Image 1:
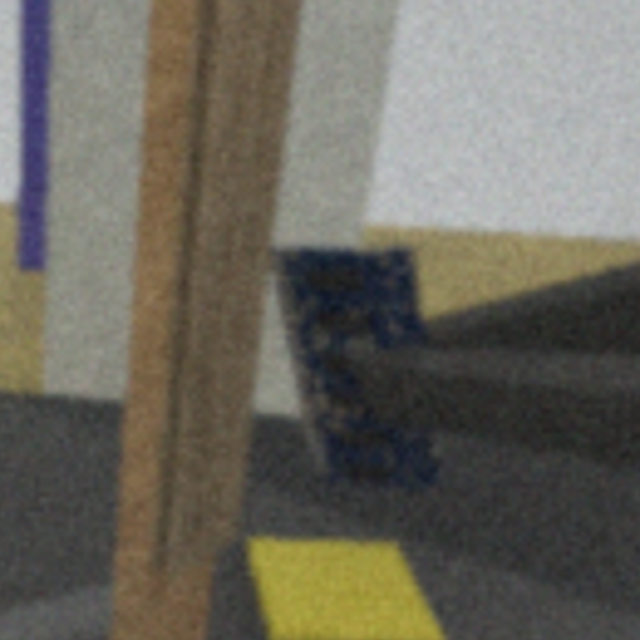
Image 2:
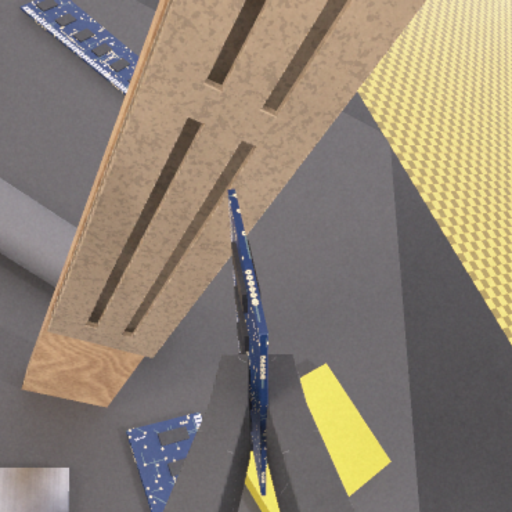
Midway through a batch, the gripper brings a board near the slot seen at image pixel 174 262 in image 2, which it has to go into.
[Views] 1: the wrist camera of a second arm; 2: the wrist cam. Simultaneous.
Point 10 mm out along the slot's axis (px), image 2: [170, 294]
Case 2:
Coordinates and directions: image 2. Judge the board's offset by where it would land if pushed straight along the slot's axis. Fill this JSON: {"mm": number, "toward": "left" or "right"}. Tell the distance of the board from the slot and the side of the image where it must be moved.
{"mm": 18.0, "toward": "left"}
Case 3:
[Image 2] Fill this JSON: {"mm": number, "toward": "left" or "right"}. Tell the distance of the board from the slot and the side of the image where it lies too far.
{"mm": 18.0, "toward": "right"}
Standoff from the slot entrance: 7.5 mm
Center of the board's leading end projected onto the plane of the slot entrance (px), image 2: [239, 288]
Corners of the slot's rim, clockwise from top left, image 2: [240, 142], [255, 149], [132, 337], [122, 334]
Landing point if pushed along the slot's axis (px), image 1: [271, 369]
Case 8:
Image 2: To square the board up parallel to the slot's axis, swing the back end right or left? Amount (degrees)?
11 deg left
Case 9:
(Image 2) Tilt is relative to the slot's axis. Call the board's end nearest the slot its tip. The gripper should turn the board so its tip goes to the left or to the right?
So the tip goes to the right.
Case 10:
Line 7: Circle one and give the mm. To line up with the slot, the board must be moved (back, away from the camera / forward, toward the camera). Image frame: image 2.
Forward, toward the camera, 8.7 mm
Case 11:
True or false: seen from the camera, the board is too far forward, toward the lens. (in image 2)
False
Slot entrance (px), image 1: [235, 379]
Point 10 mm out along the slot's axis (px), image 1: [267, 387]
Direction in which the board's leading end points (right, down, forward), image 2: [-0.17, -0.81, 0.56]
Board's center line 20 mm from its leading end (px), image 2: [251, 374]
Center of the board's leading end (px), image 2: [238, 310]
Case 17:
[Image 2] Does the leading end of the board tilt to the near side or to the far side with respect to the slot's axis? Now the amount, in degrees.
5 deg to the far side
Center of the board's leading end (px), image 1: [294, 375]
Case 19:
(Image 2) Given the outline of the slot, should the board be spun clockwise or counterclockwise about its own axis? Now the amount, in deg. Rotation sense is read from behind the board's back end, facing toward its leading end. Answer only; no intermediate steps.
28 deg clockwise
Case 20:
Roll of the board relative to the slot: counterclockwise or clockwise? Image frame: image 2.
Counterclockwise
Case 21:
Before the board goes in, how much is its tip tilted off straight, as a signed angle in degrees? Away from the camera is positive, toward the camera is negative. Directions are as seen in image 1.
-5°
